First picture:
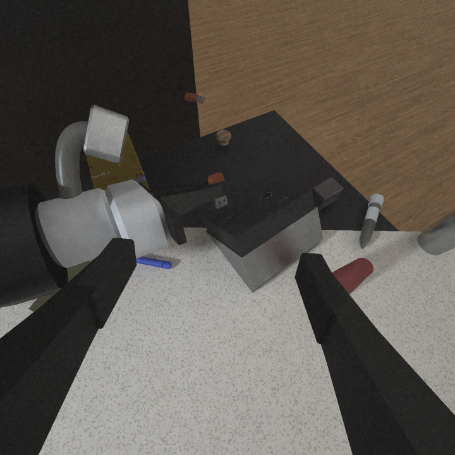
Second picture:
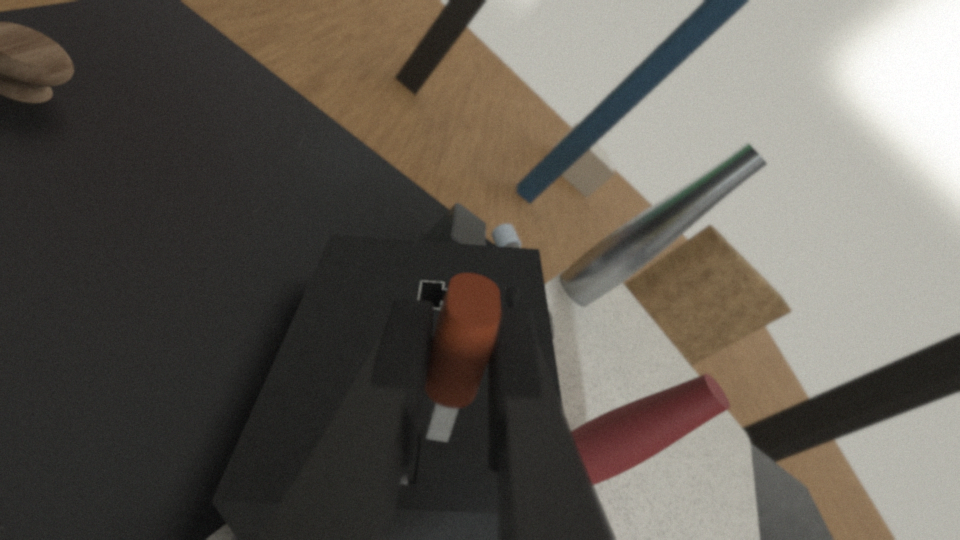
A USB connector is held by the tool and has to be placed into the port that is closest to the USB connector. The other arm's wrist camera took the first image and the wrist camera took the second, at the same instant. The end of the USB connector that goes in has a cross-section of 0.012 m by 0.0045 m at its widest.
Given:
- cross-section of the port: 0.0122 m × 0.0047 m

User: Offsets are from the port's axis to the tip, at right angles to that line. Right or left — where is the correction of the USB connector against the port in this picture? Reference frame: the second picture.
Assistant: Left
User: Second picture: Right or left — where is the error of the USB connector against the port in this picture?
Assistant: Right
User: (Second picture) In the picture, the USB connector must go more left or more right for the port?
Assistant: More left
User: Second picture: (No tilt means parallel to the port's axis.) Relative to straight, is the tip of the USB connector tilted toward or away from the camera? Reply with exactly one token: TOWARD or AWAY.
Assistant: TOWARD
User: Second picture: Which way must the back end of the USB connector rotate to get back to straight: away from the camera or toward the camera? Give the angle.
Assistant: Toward the camera, 4°
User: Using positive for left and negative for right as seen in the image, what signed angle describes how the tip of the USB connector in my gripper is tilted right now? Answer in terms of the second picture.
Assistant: 9°
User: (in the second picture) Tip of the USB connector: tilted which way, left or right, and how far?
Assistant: 9° to the left
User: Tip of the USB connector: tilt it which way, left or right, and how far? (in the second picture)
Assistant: 9° to the right
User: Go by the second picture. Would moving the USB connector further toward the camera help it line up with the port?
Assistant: No
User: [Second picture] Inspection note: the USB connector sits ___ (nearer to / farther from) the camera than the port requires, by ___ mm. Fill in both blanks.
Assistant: Nearer to, 1.1 mm
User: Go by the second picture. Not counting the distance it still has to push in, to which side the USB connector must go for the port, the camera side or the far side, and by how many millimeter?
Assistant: To the far side, 1.1 mm.
